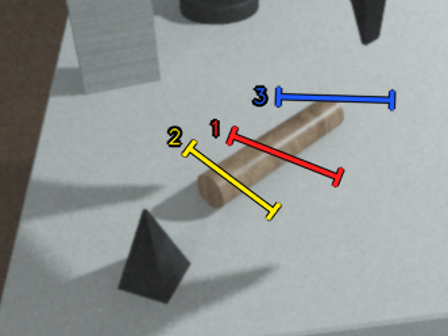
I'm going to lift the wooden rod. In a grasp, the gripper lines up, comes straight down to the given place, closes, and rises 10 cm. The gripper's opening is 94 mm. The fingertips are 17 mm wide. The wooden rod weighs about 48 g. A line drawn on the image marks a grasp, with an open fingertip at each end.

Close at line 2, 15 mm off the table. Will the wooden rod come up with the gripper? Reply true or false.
true
